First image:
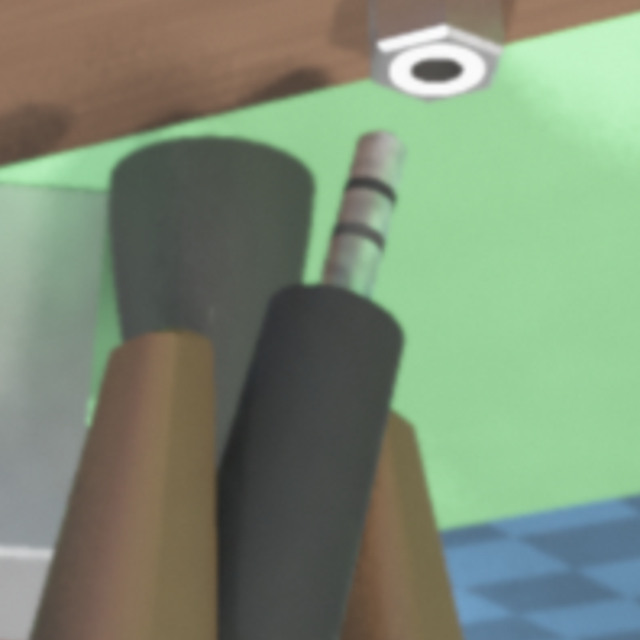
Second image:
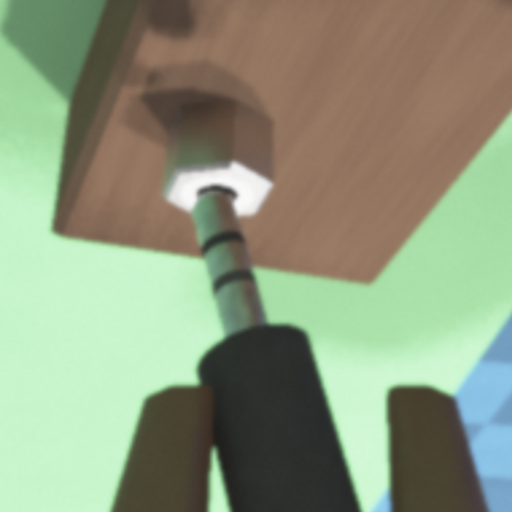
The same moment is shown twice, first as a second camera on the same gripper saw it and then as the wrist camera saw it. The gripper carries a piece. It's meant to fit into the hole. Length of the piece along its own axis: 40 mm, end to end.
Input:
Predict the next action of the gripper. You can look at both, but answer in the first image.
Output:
Tilt the piece's rear end 13.4° to the right and 9.5° further from the camera, pivoting on its tip. Shift the piece 3.8 mm to the right and 3.3 mm nearer to the camera. Then guide it straight in.
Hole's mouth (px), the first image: (436, 70)
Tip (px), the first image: (383, 141)
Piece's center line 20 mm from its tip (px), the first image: (311, 416)
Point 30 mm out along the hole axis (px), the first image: (465, 550)
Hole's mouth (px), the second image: (217, 194)
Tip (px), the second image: (211, 200)
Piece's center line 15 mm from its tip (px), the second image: (256, 368)
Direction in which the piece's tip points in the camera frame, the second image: [-0.28, -0.67, 0.69]
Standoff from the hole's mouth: 3.4 mm
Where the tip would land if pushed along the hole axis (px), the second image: (213, 163)
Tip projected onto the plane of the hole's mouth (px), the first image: (382, 96)
